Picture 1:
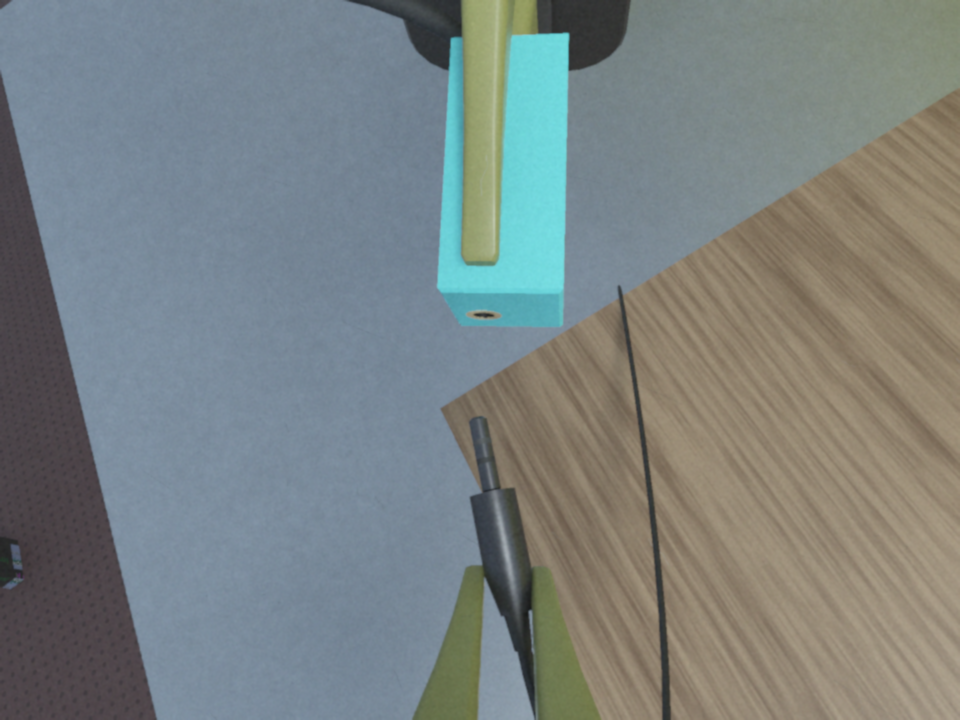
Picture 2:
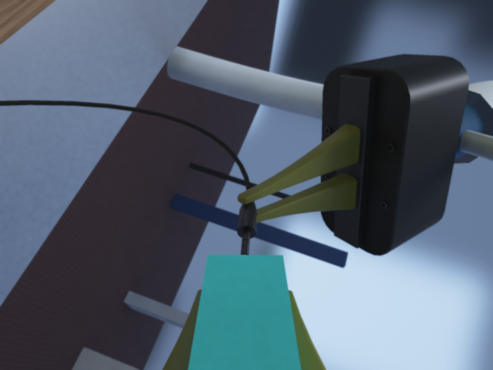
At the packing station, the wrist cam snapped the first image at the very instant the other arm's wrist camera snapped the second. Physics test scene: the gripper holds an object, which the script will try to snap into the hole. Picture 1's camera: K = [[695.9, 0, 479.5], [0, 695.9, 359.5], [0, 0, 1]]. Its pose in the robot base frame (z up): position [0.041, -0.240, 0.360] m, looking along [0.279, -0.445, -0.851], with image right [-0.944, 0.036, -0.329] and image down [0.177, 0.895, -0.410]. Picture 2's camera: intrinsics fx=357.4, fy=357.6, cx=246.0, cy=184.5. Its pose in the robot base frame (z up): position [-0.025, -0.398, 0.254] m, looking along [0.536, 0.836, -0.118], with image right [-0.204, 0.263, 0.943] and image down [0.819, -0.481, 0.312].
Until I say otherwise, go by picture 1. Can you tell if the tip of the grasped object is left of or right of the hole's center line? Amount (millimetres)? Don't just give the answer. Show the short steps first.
Leading end at (477, 417), hole at (483, 315)
Gap along the axis ≈ 20.5 mm
Pushed straight in, it lands at (481, 311)
Its miss has a component of 2.1 px left
Scale that way ≈ 5.16 px/mm
Offset = 2.1 / 5.16 = 0.4 mm
So: left, 0.4 mm
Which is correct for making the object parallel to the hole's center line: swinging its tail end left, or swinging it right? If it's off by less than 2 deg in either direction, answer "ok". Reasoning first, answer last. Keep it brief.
Leading end at (477, 417)
30 mm back along its center line: (510, 583)
If it were straight, that would be at (470, 585)
The difference has a component of 39.7 px right
At about 5.66 px/mm, that's 39.7 / 5.66 = 7.0 mm
Its tail end leans asin(7.0 / 30) = 13° that way, so its leading end points left
So: left
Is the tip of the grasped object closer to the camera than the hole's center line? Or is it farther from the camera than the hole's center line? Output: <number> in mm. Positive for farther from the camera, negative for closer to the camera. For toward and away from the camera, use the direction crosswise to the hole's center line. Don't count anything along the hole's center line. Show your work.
Picture 1: leading end at (477, 417), hole at (483, 315)
Picture 2: leading end at (244, 256), hole at (236, 289)
Let g be the gap along the axis, d the offset away from picture 1's camera, and s the offset to the right in picture 1
s ≈ -0.4 mm
In picture 1 it looks 19.1 mm out along the axis: 0.97 g + 0.25 d = 19.1
In picture 2 it looks 2.8 mm across the axis (right is positive): -0.99 d - 0.16 s = 2.8
Solving: g = 20.4 mm, d = -2.8 mm
So: -2.8
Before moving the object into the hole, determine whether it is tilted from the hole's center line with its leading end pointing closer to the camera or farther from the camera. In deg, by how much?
farther, 5 deg
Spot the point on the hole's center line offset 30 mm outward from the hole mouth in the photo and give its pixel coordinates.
(477, 470)
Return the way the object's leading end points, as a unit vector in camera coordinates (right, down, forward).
[-0.19, -0.95, 0.26]
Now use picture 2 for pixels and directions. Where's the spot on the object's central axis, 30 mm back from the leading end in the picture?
(248, 208)
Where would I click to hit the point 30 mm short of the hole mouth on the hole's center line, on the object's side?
(238, 243)
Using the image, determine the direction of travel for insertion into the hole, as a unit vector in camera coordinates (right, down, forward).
[0.00, 0.40, -0.92]
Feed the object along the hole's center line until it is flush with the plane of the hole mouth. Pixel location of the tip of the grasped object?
(244, 289)
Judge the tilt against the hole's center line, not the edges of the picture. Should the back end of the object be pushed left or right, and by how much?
Left, 3°
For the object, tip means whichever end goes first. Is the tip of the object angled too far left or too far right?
Too far left
